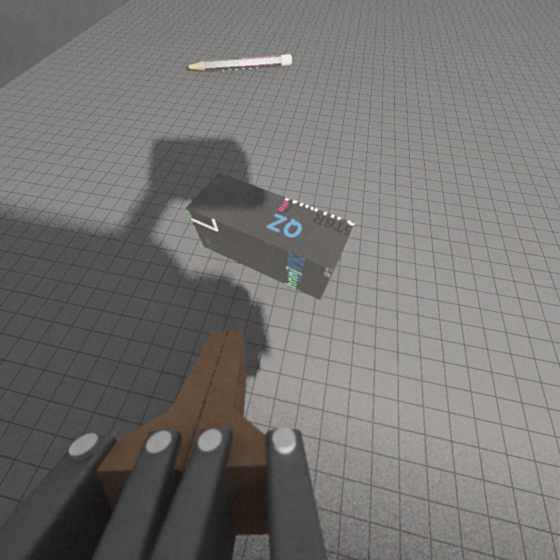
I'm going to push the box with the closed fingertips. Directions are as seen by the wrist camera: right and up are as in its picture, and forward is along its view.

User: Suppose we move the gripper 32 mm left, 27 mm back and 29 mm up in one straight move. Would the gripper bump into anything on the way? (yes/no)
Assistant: no

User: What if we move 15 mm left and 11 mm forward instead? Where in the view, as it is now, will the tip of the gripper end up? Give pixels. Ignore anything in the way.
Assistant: [202, 348]

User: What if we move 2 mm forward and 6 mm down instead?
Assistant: [231, 369]
